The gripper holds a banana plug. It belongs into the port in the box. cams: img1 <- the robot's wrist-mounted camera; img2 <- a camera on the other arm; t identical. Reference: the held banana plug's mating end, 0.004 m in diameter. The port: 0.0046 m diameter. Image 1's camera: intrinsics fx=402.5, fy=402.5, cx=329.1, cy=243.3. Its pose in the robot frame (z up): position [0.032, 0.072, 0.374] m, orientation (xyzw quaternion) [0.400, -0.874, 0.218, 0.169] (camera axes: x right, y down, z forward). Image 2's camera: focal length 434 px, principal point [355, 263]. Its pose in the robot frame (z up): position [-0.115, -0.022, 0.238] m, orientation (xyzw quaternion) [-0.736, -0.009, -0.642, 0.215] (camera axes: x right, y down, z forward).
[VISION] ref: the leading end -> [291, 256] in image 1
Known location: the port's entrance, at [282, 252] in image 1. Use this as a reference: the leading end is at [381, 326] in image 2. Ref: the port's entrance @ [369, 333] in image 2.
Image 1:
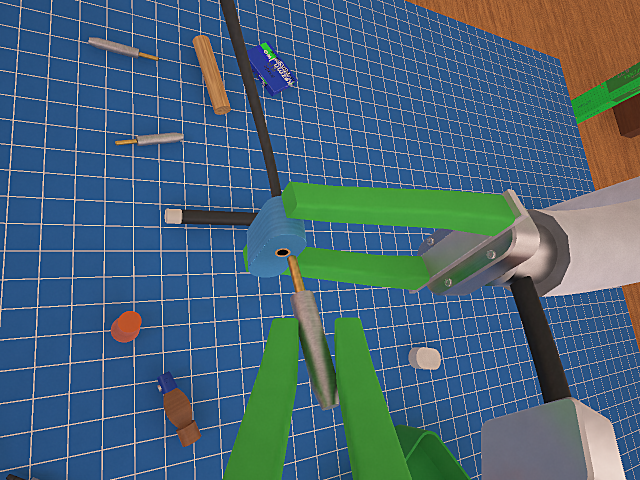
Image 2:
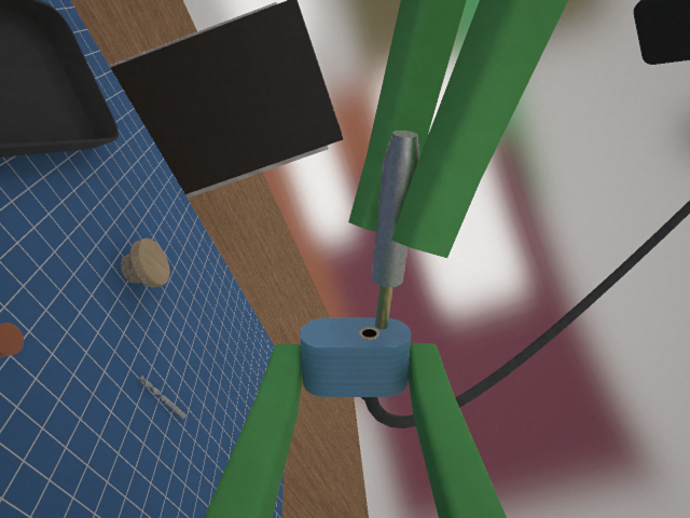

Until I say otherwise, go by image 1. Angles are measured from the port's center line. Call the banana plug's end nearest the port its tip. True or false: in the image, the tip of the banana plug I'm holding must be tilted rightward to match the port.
True
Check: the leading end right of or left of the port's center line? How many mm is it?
3.3 mm right
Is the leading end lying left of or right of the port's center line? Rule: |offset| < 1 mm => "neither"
Right
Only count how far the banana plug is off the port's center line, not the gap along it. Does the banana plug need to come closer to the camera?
No.
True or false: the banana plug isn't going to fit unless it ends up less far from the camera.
False
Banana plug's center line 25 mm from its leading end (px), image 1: [306, 313]
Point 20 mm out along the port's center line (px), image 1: [286, 296]
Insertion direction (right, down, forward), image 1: [-0.14, -0.83, 0.53]
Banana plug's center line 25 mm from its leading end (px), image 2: [389, 257]
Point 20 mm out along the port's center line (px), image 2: [370, 276]
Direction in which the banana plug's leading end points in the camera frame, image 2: [-0.06, 0.84, 0.53]
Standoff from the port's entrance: 3.8 mm
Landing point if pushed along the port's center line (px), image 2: [380, 336]
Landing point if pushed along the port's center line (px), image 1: [290, 248]
